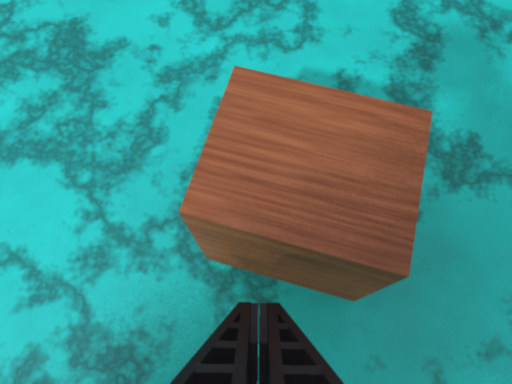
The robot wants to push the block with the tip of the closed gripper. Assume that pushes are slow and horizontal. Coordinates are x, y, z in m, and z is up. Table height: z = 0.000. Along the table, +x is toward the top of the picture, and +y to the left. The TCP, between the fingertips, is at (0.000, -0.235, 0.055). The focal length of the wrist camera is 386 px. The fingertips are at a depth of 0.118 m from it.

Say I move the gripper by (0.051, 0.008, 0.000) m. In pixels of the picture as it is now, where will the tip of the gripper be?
(236, 175)

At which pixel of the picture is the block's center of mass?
(301, 197)

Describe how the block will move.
It slides, and turns clockwise by about 30° (seen from above).
